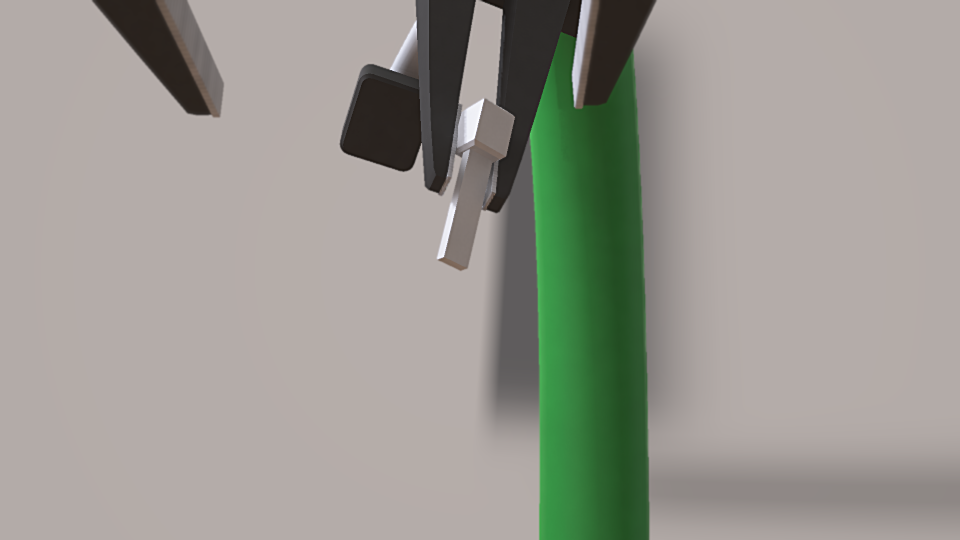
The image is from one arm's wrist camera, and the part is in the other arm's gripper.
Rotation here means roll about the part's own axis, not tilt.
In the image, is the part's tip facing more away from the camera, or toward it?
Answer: toward

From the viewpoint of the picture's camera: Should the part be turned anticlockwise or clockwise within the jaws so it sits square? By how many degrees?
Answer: 18 deg anticlockwise

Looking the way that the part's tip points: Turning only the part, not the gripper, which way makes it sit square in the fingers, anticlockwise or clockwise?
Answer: clockwise

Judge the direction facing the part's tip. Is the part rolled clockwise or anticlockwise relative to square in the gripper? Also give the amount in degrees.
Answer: 18 deg clockwise

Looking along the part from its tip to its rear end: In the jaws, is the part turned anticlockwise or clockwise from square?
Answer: clockwise
